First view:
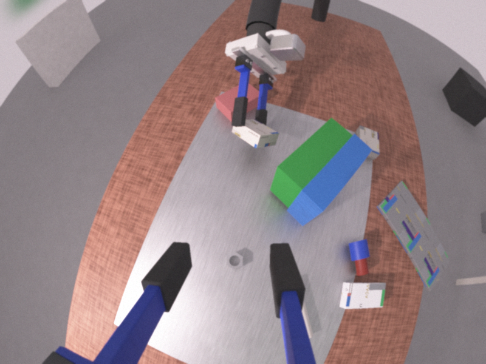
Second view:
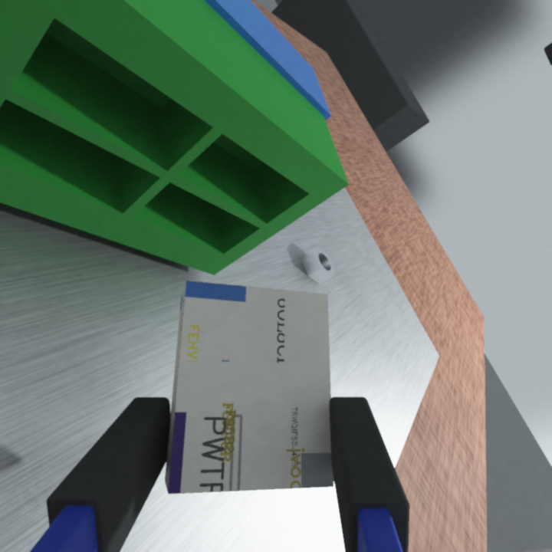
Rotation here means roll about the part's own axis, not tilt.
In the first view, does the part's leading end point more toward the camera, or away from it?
toward
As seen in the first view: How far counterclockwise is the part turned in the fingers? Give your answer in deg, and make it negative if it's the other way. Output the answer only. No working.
20
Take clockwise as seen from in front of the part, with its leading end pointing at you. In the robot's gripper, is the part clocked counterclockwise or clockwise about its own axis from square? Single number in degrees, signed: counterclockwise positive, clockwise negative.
20
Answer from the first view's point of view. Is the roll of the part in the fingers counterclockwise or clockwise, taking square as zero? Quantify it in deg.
counterclockwise, 20 degrees
